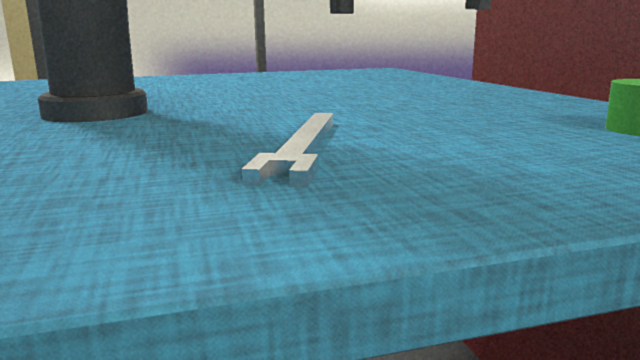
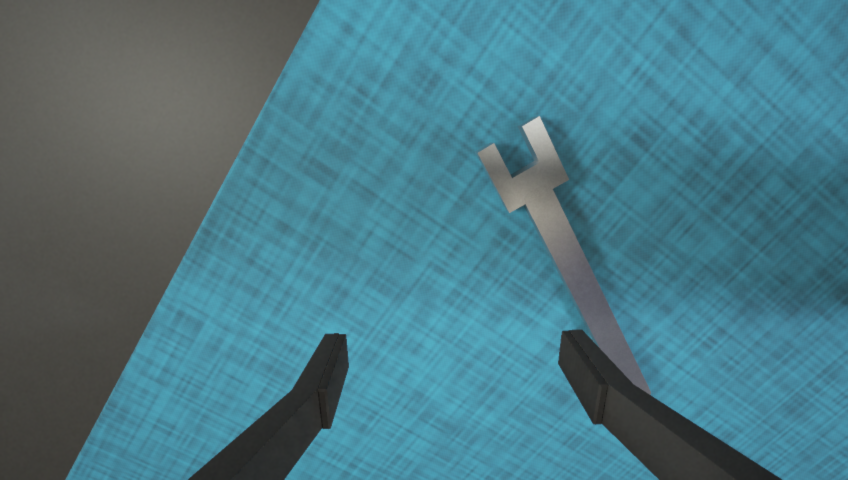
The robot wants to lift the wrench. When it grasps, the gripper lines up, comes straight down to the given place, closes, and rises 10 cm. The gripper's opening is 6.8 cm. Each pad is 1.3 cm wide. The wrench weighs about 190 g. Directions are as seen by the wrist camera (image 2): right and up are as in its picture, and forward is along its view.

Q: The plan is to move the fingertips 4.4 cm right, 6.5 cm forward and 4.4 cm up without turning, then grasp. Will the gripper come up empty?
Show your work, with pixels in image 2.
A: Open fingertips: [464, 223] and [600, 221]
Their height above the table: 0.5 cm
Way in: clear.
The fingers overlap it by 0.3 cm from their tips.
Width at the pads: 3.3 cm
Once gripped, the pads press on it head-on.
Weight: about 190 g
Center of mass: [573, 268], 3.0 cm horizontally from the middle of where it's gripped
The pads can hold that.
Answer: No.
